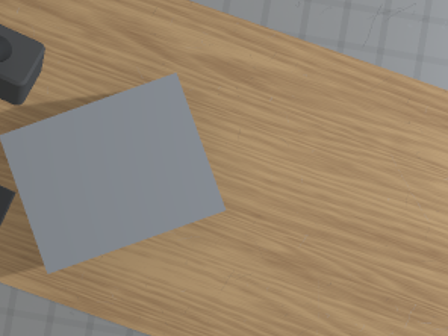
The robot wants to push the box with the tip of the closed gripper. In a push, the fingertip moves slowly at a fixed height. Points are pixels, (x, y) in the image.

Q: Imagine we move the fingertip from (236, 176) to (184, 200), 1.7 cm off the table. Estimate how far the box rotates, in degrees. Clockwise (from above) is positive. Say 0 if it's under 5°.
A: 13
